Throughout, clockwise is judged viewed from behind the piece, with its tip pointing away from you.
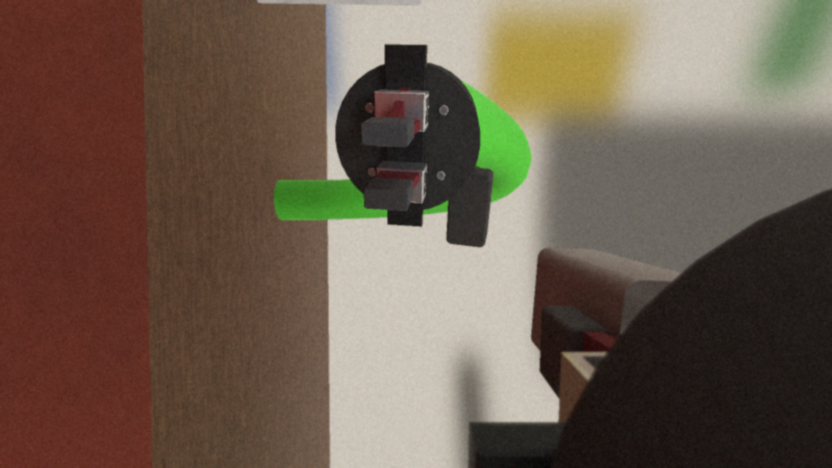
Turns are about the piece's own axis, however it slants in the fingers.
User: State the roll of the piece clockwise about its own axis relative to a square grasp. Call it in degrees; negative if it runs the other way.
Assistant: 3
